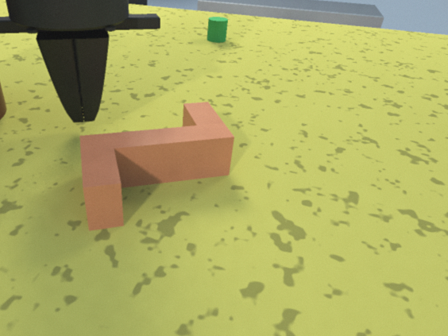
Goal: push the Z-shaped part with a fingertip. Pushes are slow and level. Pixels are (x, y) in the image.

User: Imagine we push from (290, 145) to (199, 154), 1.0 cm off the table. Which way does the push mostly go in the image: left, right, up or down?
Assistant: left

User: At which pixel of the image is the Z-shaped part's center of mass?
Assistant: (157, 156)

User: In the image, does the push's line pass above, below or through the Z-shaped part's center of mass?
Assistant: Through it

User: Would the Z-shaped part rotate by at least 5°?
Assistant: No.
